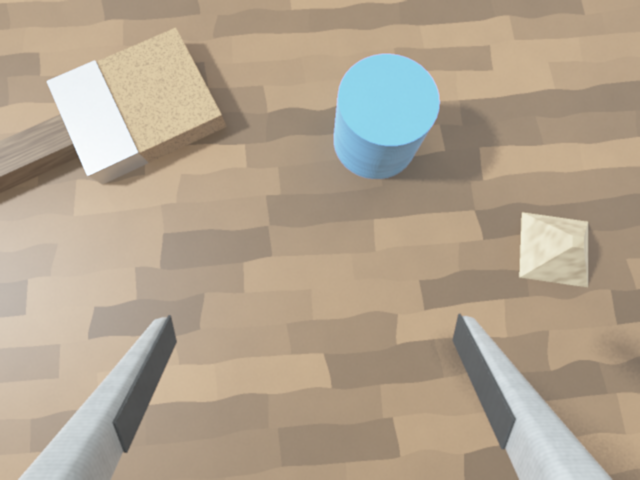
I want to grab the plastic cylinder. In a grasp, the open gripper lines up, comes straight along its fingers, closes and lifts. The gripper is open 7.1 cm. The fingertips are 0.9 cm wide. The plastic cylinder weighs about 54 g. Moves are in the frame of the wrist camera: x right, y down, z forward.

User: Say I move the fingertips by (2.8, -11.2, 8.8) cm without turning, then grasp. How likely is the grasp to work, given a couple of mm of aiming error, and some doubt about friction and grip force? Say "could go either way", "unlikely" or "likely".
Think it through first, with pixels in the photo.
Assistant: Open fingertips: (302, 54) and (449, 55)
Their height above the table: 2.7 cm
Way in: clear.
The fingers overlap it by 1.9 cm from their tips.
They meet a corner or a slope.
That's too steep for friction to hold.
Answer: unlikely

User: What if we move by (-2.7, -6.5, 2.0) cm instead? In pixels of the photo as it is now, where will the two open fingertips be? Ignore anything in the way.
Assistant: (111, 99) and (344, 100)

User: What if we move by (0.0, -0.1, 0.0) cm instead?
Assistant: (174, 324) and (454, 322)
